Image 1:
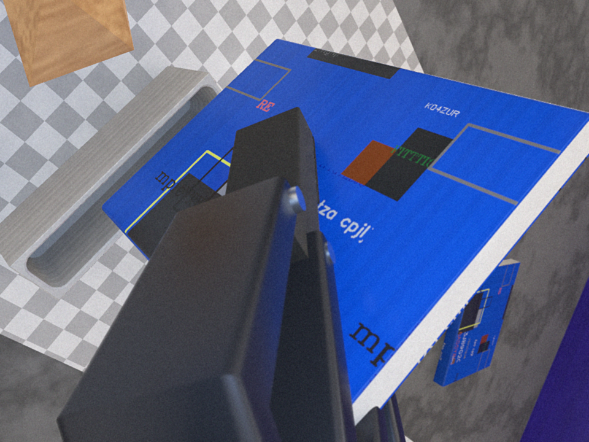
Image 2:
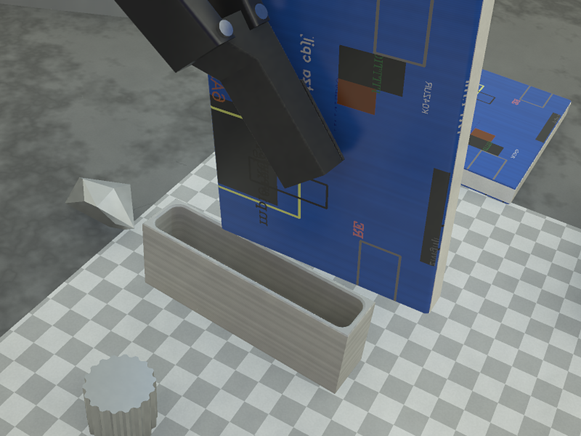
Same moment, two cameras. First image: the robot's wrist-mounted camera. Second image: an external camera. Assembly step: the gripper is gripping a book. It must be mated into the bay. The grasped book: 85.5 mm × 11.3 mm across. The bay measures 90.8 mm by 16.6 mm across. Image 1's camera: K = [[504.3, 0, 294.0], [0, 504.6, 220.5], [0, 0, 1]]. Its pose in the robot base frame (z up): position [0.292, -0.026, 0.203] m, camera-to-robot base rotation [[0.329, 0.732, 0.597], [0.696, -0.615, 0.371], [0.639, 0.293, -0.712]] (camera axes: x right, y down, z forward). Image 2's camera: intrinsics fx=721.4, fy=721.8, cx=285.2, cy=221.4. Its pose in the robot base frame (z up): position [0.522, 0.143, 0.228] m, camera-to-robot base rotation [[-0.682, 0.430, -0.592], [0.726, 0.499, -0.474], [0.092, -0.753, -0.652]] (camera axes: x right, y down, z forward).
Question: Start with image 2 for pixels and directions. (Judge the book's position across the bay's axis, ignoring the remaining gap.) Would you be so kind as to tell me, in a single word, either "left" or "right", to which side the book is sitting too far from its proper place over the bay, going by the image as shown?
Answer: right
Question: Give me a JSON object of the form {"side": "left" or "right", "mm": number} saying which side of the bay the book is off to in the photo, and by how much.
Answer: {"side": "right", "mm": 26.0}
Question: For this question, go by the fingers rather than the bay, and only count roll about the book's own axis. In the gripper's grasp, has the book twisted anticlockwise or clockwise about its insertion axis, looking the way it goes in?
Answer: Anticlockwise
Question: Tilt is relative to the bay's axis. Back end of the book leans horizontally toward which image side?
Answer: Left
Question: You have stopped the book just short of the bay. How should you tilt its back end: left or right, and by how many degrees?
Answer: Right, 6°
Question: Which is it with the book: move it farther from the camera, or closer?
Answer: Move it farther from the camera, 9.3 mm.
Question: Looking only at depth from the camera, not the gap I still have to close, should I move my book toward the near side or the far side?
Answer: Toward the far side.
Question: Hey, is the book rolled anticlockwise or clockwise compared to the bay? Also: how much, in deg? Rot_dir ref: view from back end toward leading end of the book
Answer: 1° anticlockwise
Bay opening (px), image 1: (136, 183)
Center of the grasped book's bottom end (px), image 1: (202, 129)
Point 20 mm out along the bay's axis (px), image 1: (161, 197)
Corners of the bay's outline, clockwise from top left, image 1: (20, 266), (208, 81), (232, 115), (59, 292)
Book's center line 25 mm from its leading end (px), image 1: (240, 150)
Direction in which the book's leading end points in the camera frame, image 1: [-0.60, -0.39, 0.70]
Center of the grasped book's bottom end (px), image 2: (324, 259)
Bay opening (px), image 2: (254, 261)
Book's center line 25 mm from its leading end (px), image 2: (326, 206)
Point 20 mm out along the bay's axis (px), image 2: (258, 221)
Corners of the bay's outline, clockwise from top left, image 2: (150, 222), (177, 202), (367, 302), (345, 329)
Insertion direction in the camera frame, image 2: [-0.09, 0.75, 0.65]
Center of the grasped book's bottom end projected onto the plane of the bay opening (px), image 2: (320, 287)
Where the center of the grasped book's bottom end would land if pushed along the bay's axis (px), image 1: (182, 123)
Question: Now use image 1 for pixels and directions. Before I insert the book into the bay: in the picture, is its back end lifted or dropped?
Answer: Dropped
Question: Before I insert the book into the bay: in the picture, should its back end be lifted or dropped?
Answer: Lifted
